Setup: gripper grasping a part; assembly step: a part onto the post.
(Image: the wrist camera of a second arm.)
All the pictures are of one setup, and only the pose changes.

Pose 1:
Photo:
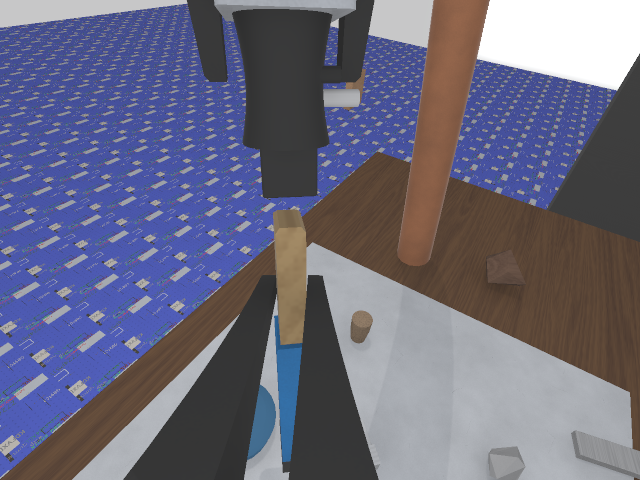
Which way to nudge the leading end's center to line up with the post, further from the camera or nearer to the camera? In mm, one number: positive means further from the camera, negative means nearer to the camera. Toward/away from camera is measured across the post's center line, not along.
0.0

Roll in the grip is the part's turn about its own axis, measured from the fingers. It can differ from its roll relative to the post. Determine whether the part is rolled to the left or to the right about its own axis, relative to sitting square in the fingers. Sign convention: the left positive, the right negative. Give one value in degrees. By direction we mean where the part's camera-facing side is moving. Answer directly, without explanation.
0

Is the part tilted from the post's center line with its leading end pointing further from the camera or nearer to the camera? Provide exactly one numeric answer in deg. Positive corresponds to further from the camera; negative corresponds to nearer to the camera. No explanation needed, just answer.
0
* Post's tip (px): (288, 218)
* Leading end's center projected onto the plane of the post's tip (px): (288, 218)

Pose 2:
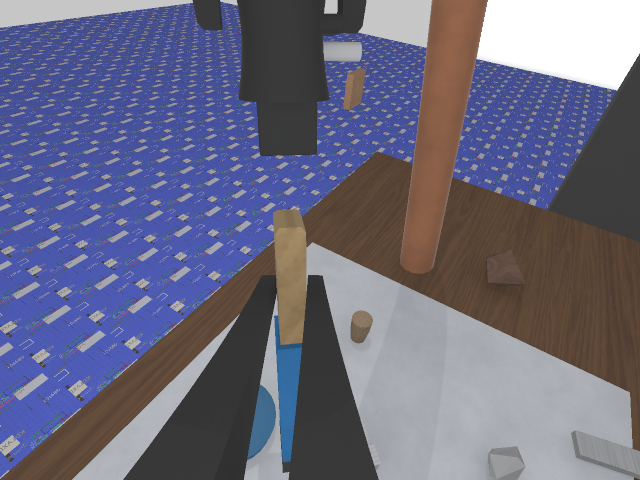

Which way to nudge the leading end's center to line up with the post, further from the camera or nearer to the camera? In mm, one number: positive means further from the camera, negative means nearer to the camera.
-0.2

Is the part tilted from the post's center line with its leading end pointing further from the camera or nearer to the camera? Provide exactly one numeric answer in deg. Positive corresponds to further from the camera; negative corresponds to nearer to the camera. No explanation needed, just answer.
0
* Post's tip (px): (288, 218)
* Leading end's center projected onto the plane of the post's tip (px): (287, 217)

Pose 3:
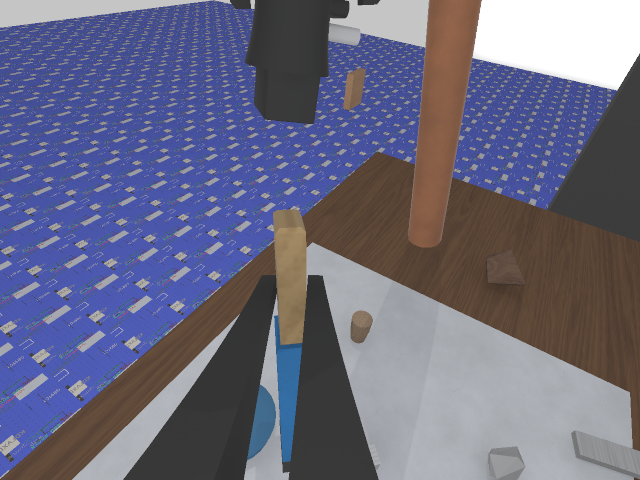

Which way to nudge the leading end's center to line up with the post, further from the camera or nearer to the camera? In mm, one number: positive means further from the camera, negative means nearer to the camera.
-15.5

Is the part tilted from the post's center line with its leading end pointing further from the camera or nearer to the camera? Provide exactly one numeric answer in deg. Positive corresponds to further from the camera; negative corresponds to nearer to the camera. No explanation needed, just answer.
3
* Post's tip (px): (288, 218)
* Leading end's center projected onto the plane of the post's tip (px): (285, 202)

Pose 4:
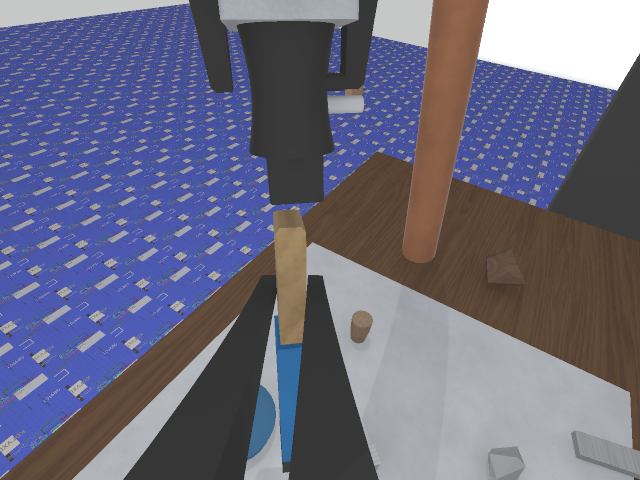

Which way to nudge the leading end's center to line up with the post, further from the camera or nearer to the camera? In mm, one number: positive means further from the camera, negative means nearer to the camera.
-0.8

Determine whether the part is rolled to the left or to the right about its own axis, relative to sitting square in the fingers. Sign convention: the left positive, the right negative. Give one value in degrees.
0

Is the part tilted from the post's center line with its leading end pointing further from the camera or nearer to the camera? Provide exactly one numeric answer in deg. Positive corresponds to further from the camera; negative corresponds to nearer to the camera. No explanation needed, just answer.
0
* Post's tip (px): (288, 218)
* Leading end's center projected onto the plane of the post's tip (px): (294, 217)
